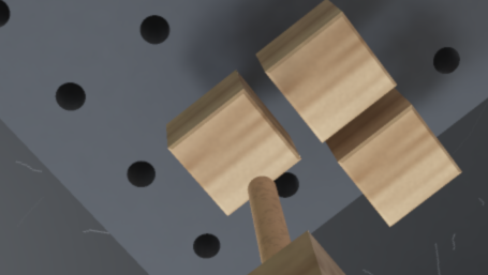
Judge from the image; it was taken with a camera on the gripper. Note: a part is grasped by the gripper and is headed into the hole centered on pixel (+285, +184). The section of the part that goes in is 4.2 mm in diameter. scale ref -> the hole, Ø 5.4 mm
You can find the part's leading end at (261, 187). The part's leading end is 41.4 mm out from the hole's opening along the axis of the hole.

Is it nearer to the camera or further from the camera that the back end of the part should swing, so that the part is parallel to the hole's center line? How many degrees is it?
1° nearer
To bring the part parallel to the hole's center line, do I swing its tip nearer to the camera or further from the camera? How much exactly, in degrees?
1° further
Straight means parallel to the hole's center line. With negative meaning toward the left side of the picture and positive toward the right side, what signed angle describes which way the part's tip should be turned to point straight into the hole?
-2°
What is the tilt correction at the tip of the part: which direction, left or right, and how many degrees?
Left, 2°
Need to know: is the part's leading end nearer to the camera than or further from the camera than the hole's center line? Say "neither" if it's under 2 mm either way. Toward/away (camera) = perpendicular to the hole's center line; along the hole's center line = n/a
Nearer
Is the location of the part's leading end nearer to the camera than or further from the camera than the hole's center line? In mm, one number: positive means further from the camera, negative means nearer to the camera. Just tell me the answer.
-18
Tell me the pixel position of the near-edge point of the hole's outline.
(281, 173)
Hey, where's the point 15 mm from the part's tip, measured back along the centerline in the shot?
(271, 232)
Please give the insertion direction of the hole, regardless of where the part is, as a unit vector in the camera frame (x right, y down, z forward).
[-0.16, -0.29, 0.94]
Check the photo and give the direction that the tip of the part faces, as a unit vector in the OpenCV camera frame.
[-0.13, -0.33, 0.94]
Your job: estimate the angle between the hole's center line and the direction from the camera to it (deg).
22
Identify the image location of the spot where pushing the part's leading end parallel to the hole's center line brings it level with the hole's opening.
(235, 111)
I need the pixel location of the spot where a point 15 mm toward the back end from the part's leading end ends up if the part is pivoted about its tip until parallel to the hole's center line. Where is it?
(275, 228)
